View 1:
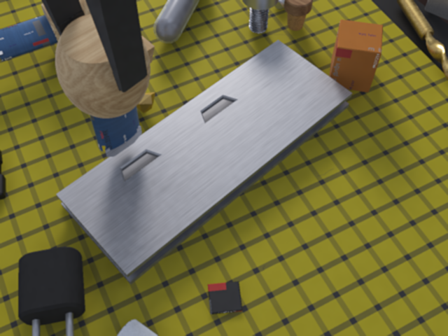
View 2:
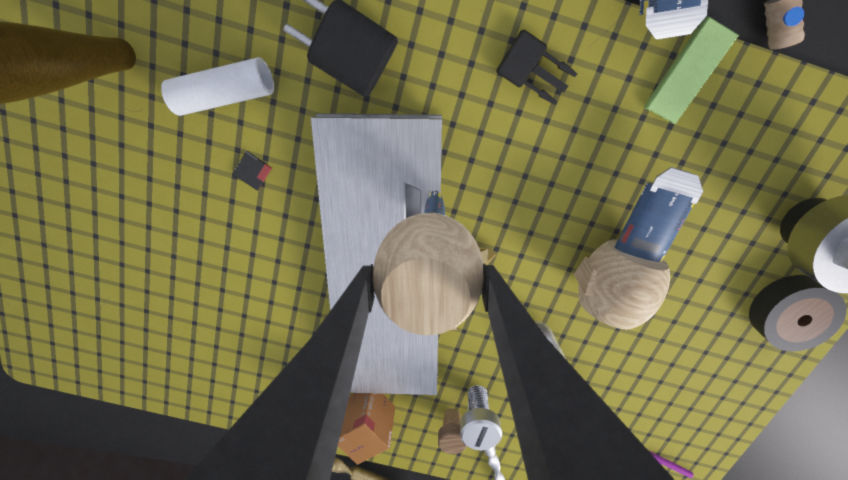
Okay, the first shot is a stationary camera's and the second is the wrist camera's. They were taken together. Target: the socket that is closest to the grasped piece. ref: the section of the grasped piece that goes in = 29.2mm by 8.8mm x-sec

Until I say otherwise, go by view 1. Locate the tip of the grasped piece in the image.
(122, 147)
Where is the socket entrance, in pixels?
(138, 163)
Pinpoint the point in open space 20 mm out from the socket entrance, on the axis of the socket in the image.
(133, 146)
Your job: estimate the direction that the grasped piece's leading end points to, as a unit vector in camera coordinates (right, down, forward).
[-0.03, 0.54, 0.84]
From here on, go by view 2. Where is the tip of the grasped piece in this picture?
(435, 207)
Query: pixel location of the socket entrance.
(412, 206)
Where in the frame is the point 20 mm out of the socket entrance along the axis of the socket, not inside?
(410, 218)
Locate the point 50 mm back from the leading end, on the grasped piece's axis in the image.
(431, 244)
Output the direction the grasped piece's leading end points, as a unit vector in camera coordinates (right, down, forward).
[0.05, -0.44, 0.90]
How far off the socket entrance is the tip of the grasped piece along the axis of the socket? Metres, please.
0.0049 m
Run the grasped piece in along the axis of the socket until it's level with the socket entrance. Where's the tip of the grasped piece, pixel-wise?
(435, 205)
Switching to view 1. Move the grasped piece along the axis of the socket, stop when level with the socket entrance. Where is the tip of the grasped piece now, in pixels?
(123, 151)
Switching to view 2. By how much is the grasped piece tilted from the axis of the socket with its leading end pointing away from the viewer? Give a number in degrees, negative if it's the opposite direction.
-2
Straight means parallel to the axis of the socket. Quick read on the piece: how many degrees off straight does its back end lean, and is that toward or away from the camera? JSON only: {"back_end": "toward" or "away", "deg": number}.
{"back_end": "away", "deg": 2}
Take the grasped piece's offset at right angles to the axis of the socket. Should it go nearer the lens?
No
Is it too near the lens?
Yes
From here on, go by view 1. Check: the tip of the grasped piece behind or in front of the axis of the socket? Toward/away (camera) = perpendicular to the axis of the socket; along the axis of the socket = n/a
behind
